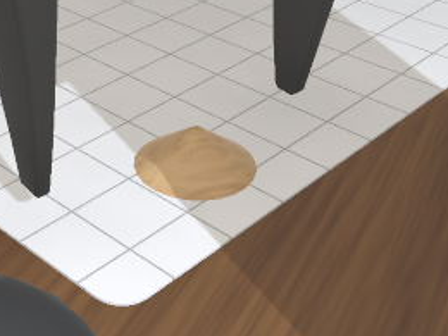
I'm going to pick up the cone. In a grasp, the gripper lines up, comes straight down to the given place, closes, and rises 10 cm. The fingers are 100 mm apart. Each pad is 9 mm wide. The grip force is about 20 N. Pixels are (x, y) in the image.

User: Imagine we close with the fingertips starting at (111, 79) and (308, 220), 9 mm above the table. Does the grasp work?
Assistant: No.
